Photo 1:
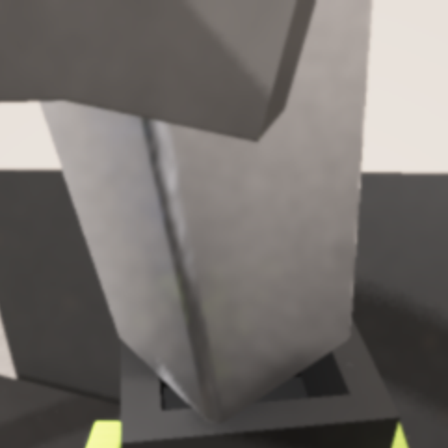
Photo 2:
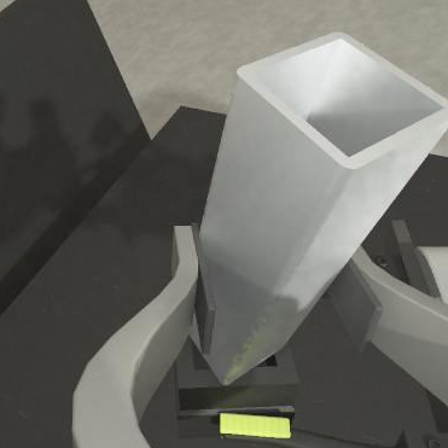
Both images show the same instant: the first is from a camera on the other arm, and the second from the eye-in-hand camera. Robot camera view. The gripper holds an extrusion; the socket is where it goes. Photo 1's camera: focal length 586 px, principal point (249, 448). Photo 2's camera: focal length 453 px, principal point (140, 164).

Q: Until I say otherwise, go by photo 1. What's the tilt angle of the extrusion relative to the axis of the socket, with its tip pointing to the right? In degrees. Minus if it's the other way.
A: 6

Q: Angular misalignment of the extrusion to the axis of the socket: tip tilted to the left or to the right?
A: Right

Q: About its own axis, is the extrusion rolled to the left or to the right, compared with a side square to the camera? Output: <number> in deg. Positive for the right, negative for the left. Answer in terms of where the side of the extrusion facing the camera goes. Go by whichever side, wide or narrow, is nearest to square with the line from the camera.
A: 32

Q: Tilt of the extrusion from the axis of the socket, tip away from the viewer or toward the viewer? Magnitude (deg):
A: 8° away

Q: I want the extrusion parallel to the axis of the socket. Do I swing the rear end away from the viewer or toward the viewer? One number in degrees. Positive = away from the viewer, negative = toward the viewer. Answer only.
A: 8

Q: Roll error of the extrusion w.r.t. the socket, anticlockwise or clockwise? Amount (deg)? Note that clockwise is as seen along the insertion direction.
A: 30° anticlockwise

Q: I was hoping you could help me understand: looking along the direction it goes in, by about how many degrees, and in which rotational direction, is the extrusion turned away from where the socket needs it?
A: 30° counterclockwise

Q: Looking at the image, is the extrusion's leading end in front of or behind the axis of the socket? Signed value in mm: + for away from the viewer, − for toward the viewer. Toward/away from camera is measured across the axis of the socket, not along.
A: -0.5

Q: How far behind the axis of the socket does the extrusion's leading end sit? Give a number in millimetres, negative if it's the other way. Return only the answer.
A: -0.5

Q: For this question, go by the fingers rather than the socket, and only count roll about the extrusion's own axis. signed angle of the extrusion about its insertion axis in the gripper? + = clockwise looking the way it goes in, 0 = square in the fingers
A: -30°
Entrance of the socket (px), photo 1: (244, 346)
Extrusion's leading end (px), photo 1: (231, 333)
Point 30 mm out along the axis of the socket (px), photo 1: (246, 170)
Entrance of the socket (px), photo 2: (229, 329)
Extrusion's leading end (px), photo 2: (230, 330)
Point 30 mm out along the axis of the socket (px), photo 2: (232, 286)
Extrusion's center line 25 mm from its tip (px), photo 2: (243, 303)
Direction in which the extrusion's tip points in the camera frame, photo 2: [-0.03, 0.66, 0.75]
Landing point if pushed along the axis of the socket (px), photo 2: (230, 334)
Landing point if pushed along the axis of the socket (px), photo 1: (231, 348)

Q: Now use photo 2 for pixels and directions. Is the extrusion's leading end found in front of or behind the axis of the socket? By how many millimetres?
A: 2.1 mm in front

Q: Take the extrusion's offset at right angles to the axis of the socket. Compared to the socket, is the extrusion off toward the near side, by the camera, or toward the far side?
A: Toward the near side, 2.1 mm.
